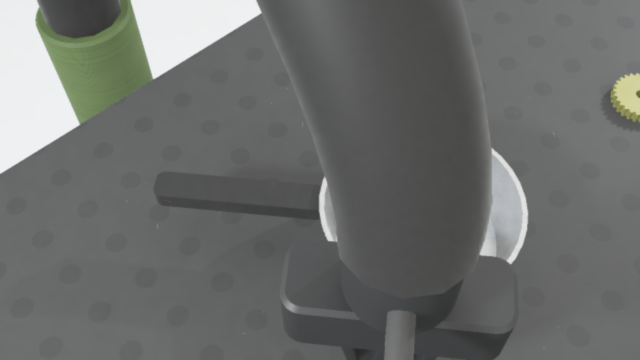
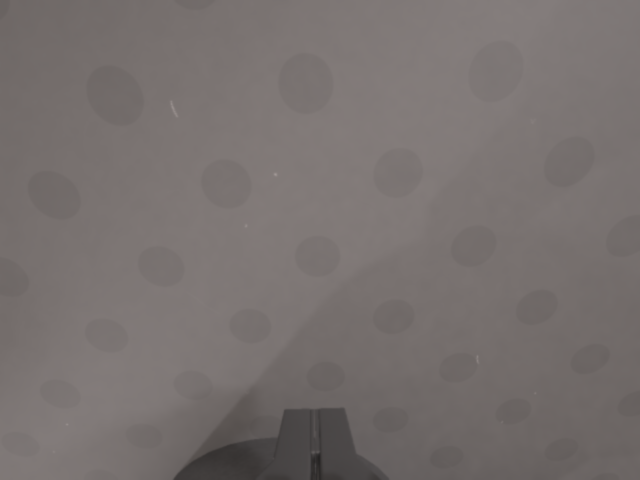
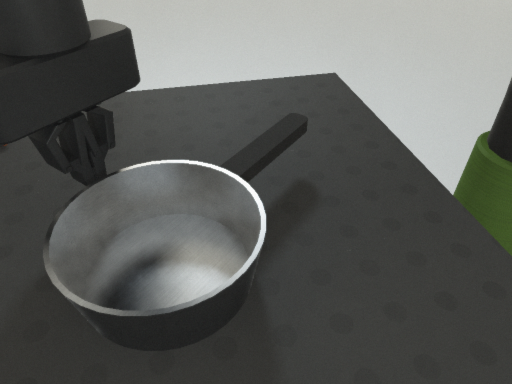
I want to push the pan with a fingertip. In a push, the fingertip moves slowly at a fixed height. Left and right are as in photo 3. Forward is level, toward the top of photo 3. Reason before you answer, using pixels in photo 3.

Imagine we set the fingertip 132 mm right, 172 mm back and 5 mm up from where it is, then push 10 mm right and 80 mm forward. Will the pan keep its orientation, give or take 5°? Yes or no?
Center of mass: [173, 248]
Path: [228, 363] to [249, 252]
Looking along the push, its line passes 60 mm right of the center of mass.
Pushing on the right turns it counterclockwise.
Answer: No
